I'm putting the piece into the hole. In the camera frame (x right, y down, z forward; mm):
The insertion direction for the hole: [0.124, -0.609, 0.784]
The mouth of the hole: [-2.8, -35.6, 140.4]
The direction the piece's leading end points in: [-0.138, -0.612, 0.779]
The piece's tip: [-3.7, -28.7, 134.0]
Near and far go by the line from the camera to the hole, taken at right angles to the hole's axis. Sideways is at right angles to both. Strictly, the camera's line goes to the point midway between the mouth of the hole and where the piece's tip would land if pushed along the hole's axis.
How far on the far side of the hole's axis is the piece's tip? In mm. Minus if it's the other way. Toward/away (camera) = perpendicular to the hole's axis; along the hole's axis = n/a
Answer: +1
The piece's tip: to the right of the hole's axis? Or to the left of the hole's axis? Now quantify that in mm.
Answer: 1 mm right
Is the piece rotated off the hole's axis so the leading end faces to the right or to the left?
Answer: left
